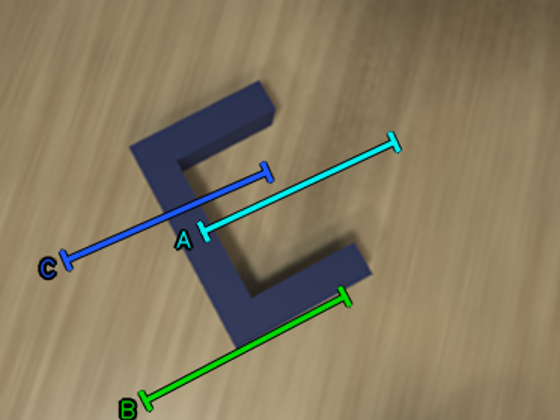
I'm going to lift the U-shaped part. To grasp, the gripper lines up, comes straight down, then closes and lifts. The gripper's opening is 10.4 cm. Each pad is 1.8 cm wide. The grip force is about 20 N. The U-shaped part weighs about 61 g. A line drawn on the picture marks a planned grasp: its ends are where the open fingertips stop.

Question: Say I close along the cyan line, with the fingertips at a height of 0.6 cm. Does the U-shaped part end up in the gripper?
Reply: No
